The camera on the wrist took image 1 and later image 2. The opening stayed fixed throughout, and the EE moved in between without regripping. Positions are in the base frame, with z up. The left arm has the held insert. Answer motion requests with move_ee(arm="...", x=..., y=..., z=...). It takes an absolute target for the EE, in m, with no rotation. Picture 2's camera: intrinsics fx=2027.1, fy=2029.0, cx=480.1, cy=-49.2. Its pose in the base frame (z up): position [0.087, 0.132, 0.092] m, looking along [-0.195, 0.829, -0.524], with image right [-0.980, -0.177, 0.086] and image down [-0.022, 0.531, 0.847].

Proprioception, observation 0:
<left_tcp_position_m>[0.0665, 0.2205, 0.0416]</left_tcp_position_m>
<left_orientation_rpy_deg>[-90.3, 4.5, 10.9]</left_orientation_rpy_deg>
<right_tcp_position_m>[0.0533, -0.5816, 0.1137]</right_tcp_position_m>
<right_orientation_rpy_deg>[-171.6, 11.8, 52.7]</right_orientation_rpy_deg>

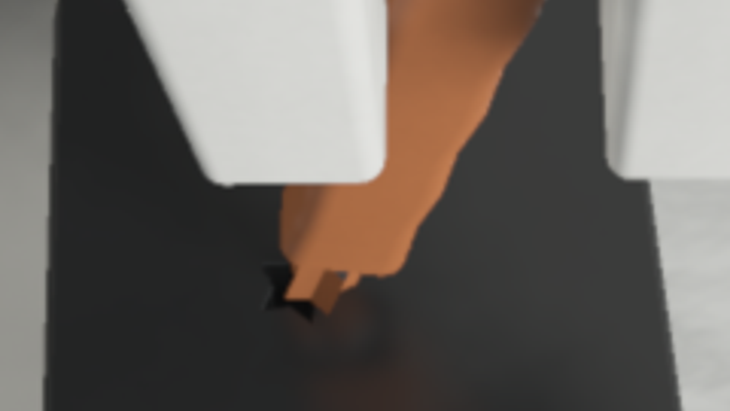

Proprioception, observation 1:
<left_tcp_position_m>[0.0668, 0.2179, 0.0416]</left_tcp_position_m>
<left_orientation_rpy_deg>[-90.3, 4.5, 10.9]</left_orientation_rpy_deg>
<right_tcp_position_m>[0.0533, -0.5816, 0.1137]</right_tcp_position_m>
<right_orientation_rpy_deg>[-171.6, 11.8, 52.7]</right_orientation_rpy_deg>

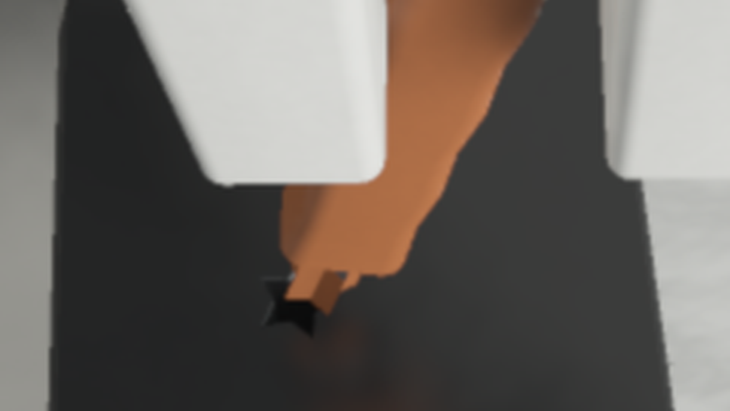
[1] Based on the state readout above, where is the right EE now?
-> [0.0533, -0.5816, 0.1137]

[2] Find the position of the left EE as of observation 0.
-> [0.0665, 0.2205, 0.0416]
